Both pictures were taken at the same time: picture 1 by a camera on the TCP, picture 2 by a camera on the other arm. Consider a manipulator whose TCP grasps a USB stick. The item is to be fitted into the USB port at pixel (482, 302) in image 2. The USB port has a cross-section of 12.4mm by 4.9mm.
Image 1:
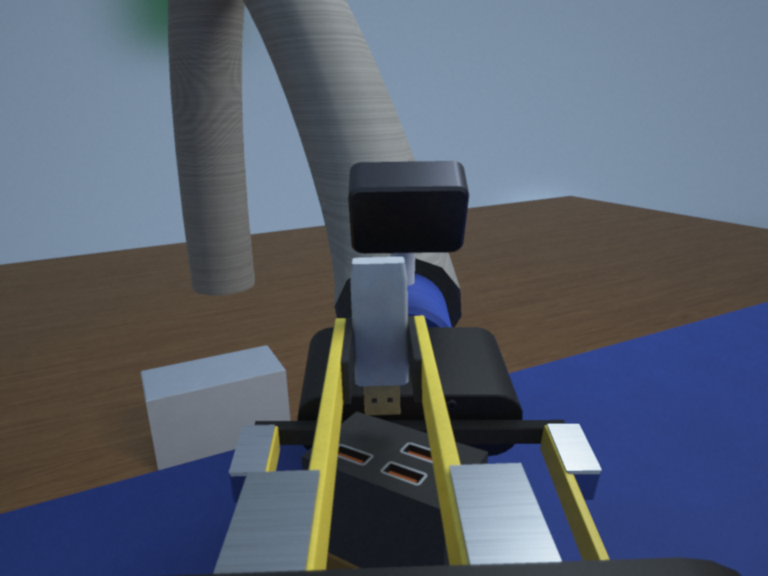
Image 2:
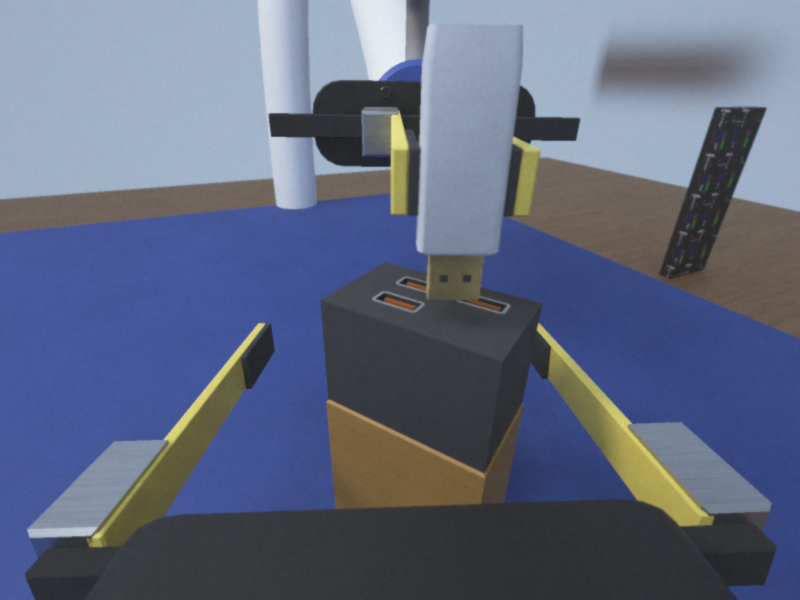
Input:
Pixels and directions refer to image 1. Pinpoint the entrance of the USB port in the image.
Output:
(351, 454)

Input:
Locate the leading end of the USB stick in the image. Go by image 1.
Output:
(382, 411)

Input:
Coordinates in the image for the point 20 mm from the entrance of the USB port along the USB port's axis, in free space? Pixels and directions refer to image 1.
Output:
(348, 400)

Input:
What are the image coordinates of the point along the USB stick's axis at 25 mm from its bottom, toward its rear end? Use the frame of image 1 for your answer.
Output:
(380, 344)

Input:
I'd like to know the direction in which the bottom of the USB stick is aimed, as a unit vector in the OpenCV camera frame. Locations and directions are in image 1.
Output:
[0.02, 0.95, 0.32]

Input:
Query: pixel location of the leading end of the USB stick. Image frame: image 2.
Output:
(452, 296)

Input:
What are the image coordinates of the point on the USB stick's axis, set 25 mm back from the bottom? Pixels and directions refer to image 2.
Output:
(460, 190)

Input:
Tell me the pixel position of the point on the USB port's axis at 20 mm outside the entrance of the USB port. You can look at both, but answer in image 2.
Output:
(491, 232)

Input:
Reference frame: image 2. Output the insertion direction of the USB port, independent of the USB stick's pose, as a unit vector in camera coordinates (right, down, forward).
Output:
[-0.01, 0.88, 0.47]

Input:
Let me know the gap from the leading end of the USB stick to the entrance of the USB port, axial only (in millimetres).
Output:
8.2 mm

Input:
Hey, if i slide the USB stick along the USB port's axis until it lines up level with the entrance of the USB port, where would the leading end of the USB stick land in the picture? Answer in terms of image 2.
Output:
(449, 326)

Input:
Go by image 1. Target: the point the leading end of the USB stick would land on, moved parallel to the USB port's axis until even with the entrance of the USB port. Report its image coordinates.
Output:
(383, 432)

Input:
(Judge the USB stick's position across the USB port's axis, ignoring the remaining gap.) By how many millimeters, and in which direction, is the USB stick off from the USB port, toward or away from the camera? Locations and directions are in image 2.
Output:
14.3 mm toward the camera

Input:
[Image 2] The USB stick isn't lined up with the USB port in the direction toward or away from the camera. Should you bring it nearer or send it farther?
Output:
Farther

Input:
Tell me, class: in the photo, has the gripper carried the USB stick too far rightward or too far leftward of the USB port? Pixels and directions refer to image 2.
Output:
It has carried it too far leftward.

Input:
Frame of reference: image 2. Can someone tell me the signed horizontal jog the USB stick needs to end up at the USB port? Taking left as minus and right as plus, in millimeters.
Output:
+7.8 mm

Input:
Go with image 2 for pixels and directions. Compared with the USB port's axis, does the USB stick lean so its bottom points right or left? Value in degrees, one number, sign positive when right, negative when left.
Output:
0.3

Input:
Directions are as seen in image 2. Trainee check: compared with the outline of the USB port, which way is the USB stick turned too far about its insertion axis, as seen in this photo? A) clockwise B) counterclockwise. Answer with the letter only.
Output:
B

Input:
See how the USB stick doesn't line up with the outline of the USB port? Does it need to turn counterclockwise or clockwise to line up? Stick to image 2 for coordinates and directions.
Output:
clockwise

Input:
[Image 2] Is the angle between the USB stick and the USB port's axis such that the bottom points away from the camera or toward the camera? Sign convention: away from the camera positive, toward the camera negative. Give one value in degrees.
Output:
-0.2

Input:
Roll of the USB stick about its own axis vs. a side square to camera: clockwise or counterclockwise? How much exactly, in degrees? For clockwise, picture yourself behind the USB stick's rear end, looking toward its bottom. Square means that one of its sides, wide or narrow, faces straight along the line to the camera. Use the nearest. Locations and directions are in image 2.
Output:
counterclockwise, 9.4°
